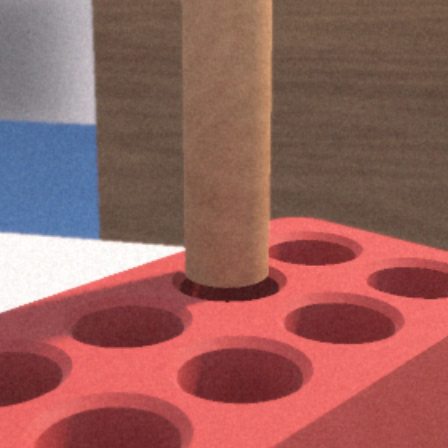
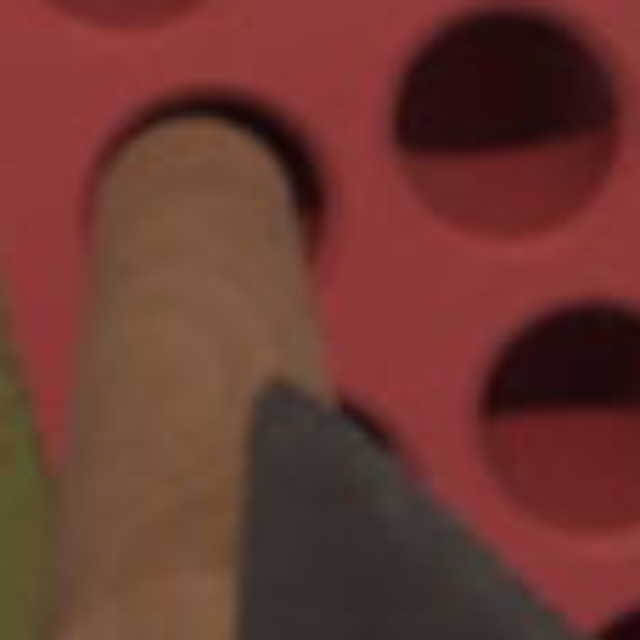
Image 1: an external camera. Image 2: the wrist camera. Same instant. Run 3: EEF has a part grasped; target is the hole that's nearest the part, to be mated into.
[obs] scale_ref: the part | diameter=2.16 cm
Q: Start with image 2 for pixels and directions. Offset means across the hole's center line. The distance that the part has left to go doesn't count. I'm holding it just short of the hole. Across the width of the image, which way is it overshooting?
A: To the left.

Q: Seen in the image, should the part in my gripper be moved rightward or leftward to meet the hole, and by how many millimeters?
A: Rightward, 1.9 mm

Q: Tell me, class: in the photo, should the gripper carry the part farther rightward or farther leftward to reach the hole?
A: It should carry it farther rightward.
